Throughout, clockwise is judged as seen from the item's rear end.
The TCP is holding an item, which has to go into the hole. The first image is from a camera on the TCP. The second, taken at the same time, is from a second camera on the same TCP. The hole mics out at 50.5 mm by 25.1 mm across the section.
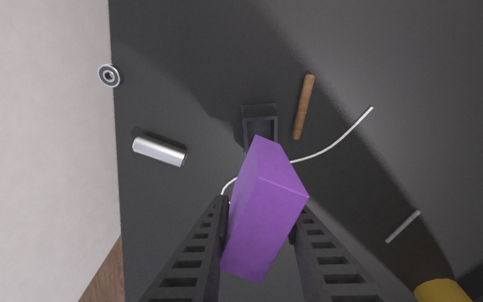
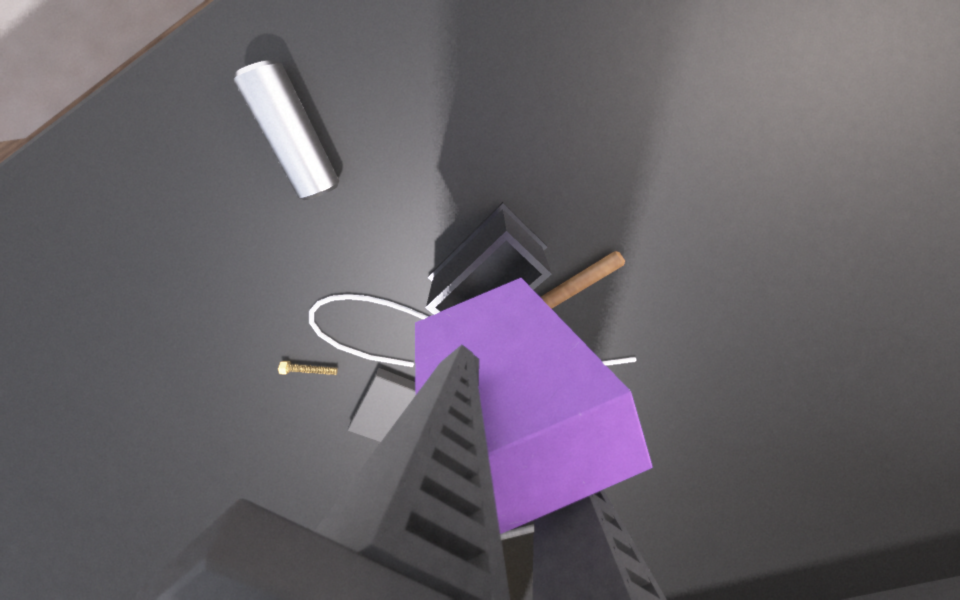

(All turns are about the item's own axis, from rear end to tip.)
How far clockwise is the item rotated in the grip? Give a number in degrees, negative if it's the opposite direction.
+26

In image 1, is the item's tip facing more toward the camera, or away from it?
away

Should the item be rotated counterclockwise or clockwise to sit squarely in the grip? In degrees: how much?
26 degrees counterclockwise
